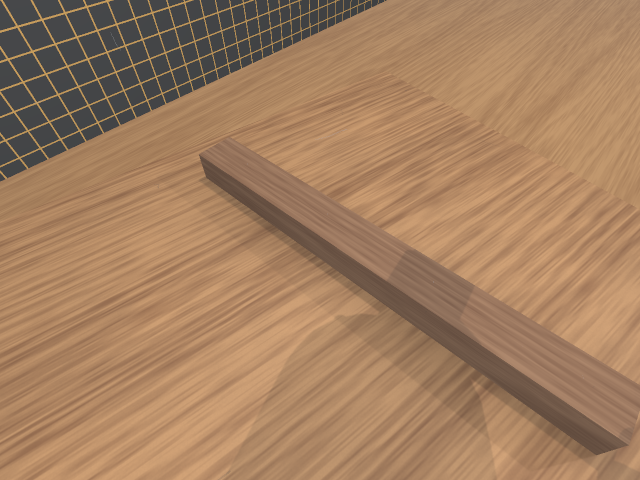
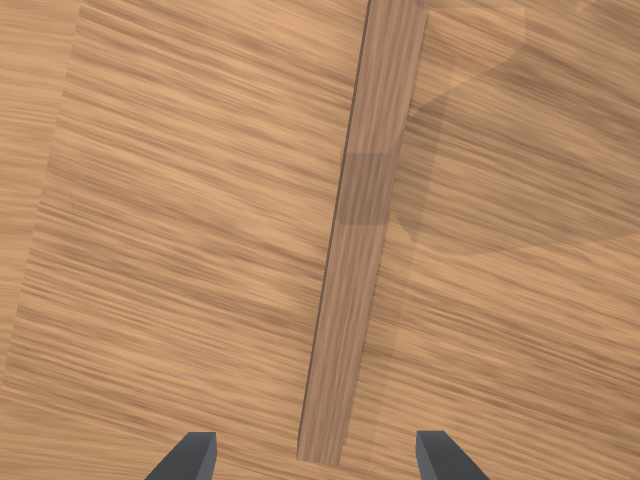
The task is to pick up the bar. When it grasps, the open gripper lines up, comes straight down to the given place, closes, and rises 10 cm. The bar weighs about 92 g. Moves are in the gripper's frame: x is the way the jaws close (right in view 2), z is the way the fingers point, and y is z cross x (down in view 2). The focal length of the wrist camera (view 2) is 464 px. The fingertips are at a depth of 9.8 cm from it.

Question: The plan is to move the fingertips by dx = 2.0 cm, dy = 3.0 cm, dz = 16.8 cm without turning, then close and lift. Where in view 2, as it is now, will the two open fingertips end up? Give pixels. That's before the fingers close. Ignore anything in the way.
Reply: (315, 284) and (388, 284)

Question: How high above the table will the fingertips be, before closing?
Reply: 1.2 cm

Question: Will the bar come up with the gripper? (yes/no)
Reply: yes
